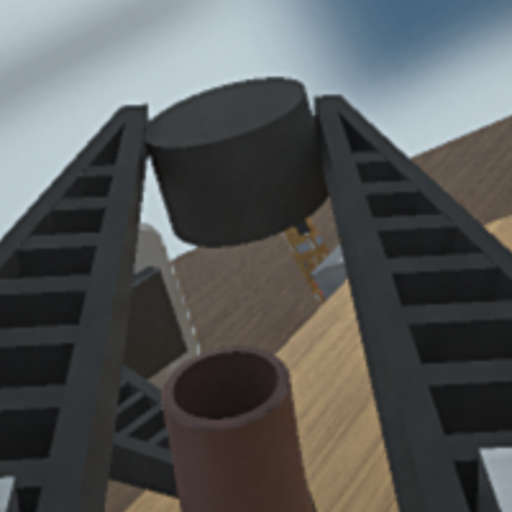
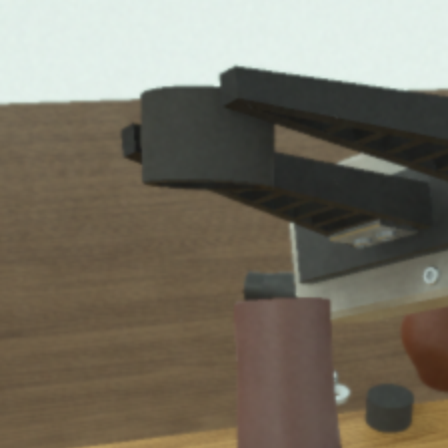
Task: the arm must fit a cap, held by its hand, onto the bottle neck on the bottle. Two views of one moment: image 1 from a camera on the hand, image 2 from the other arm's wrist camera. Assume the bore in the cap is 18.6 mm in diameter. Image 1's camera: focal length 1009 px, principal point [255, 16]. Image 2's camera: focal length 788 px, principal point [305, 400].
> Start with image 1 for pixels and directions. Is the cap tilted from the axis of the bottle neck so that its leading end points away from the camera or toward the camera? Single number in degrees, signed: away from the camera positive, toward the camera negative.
-3

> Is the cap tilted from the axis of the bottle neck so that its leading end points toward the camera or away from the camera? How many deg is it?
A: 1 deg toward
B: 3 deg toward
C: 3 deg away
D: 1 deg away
B

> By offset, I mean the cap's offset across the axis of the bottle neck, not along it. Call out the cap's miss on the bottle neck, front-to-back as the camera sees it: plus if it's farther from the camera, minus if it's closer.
+10 mm

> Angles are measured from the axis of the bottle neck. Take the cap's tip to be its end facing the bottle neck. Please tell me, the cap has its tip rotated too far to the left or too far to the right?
Too far to the right.

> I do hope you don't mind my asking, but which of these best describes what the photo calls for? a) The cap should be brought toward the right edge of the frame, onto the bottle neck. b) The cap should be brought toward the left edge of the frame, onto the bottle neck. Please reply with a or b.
b

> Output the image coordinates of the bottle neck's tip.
[225, 383]

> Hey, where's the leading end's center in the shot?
[252, 206]

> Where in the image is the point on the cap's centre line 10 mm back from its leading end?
[232, 139]

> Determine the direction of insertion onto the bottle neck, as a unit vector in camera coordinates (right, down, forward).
[0.13, 0.95, 0.27]

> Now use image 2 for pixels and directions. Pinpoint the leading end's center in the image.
[208, 186]

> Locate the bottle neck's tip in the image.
[282, 301]

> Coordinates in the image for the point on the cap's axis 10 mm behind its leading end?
[208, 125]

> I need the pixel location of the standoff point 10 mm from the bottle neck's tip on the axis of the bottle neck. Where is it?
[279, 244]

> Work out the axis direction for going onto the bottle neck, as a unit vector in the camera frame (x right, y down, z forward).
[0.05, 1.00, 0.07]

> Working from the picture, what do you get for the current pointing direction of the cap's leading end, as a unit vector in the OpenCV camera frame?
[-0.02, 0.98, 0.19]

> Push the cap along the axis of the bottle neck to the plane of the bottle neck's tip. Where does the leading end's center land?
[215, 303]

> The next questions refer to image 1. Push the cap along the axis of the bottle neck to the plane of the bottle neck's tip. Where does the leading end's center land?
[271, 333]
